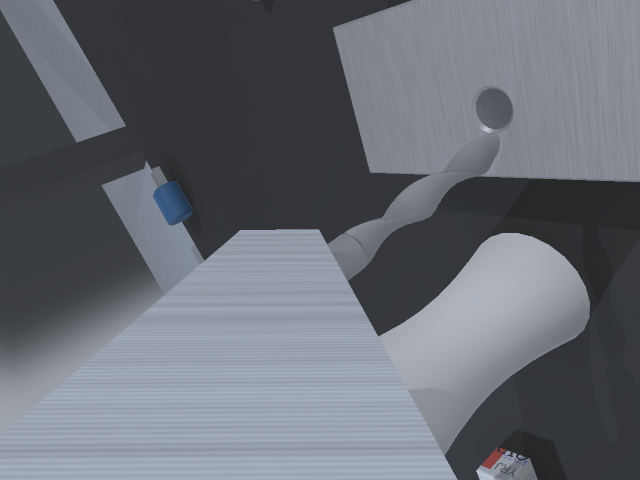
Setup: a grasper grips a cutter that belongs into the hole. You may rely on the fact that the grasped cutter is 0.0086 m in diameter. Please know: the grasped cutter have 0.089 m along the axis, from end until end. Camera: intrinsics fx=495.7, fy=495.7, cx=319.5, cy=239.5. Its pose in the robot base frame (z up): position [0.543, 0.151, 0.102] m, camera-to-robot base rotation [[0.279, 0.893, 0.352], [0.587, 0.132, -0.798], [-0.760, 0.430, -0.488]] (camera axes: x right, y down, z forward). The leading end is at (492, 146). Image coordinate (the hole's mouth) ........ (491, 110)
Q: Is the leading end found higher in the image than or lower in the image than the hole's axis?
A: Lower
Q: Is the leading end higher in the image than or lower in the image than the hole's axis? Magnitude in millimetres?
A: Lower, 8.4 mm
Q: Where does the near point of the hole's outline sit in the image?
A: (507, 100)
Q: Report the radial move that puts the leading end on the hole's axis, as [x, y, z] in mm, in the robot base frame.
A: [-7.3, -4.3, 0.0]
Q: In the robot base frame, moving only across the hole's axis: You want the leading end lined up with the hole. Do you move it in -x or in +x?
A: -x
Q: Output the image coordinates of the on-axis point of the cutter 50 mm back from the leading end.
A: (351, 251)
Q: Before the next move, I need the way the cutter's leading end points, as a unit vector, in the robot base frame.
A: [-0.11, 0.03, -0.99]
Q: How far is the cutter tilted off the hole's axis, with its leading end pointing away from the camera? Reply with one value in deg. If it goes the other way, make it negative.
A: -4
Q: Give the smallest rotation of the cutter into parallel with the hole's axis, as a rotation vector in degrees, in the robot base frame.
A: [-1, -6, 0]
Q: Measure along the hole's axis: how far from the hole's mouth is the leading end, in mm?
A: 7.9 mm
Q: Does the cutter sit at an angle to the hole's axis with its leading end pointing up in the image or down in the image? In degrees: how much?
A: Up, 5°
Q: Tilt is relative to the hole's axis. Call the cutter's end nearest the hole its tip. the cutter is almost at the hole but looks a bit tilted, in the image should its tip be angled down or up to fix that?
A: its tip should be angled down.
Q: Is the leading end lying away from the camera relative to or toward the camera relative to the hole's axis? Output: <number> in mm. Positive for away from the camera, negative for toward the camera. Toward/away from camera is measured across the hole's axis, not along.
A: -1.3
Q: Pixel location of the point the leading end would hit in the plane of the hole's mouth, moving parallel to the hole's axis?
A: (510, 136)
